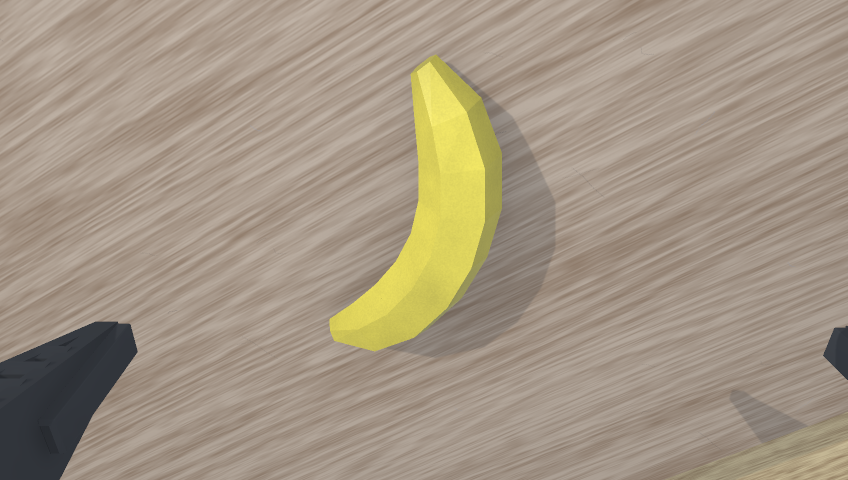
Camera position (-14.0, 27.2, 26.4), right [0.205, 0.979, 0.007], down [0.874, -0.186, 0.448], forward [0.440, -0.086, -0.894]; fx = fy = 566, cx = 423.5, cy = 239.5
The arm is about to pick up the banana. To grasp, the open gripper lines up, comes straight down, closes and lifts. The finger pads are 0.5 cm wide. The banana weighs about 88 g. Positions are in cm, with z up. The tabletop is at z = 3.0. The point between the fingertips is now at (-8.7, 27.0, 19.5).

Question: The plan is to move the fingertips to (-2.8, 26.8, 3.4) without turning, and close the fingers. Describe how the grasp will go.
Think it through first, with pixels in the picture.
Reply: Open fingertips: (346, 227) and (577, 229)
Their height above the table: 0.4 cm
Way in: clear.
The fingers overlap it by 2.7 cm from their tips.
Width at the pads: 3.6 cm
Once gripped, the pads press on it about 15° from head-on.
Weight: about 88 g
Center of mass: (431, 238), 0.3 cm horizontally from the middle of where it's gripped
The pads can hold that.
Answer: It's held firmly, and lifts cleanly.
